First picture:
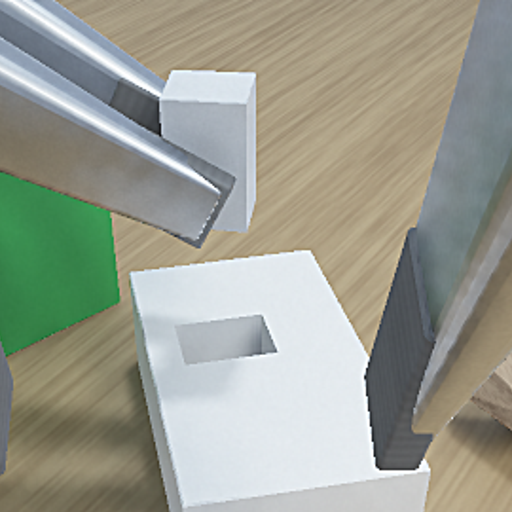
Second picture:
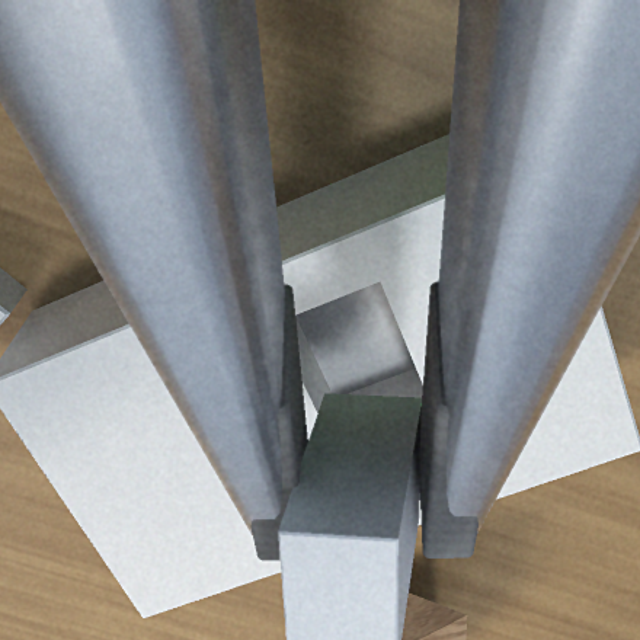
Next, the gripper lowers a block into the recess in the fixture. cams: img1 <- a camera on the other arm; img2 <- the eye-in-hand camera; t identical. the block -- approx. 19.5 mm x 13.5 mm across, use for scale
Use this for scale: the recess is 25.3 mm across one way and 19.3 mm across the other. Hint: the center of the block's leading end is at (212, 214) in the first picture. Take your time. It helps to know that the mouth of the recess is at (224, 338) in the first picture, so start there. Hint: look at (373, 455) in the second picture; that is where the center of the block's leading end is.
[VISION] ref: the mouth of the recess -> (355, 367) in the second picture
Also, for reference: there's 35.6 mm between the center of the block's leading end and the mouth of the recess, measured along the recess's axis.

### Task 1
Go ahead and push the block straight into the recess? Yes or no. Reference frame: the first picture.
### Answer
No. Tilt the block's back end 7.7 degrees farther from the camera, pivoting on its tip. Turn it 21.5 degrees counterclockwise, as seen from its back end. Move the block 2.3 mm right and 3.2 mm closer to the camera. Then slide it straight in.
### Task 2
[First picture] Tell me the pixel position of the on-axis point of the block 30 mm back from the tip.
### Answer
(208, 101)
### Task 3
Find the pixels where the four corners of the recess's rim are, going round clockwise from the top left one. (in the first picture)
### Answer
(174, 325), (262, 314), (278, 352), (185, 365)
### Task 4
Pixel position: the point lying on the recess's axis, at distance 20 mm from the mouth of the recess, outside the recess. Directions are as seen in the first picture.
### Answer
(223, 274)
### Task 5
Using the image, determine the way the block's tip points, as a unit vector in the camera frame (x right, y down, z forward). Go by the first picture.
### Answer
[0.06, 0.65, 0.76]
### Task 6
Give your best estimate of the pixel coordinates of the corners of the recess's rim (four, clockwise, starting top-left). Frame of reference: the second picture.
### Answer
(273, 323), (380, 281), (432, 408), (332, 444)
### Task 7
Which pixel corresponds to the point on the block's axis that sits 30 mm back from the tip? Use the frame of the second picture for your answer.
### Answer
(344, 585)
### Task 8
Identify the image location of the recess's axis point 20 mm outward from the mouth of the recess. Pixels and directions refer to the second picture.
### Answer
(355, 422)
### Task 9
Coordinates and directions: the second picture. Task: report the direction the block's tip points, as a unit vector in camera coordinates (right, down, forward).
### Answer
[0.13, -0.58, 0.80]
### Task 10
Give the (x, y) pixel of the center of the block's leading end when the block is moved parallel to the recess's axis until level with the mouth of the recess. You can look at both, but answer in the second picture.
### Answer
(370, 351)
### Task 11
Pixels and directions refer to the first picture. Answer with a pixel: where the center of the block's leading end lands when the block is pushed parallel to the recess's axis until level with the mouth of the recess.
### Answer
(216, 332)
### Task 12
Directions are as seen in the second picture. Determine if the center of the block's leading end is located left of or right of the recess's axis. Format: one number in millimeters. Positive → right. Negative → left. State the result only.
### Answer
+2.7
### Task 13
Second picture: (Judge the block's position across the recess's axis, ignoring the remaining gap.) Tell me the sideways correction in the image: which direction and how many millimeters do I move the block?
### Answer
Left, 2.7 mm
